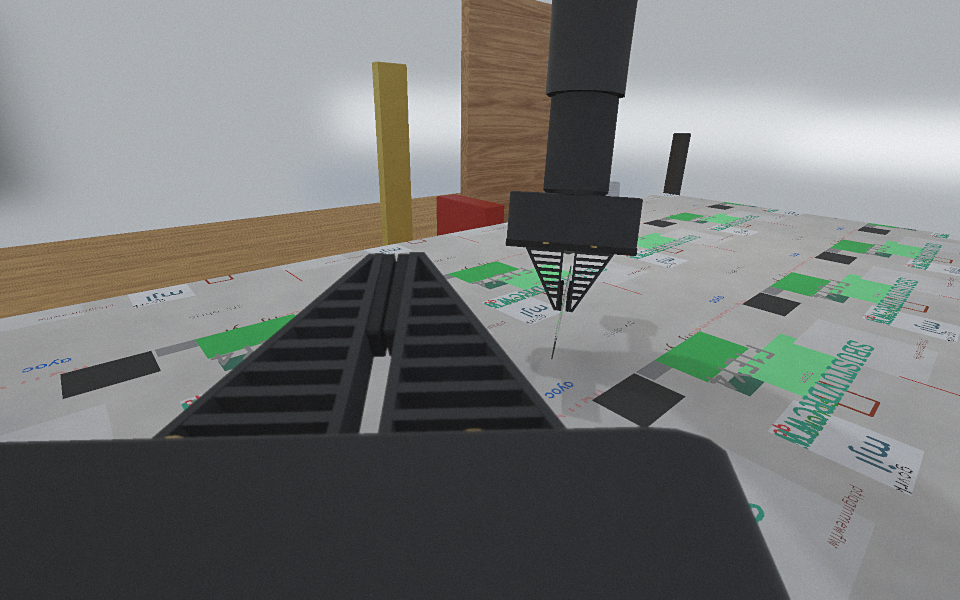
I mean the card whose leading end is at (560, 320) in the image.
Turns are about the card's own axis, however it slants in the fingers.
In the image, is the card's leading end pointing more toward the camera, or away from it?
toward

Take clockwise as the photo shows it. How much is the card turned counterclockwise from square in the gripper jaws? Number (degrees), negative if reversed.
-6

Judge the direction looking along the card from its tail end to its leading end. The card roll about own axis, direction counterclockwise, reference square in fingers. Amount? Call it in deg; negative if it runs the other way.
6

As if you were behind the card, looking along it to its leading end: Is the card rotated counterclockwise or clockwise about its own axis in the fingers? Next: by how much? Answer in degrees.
6° counterclockwise
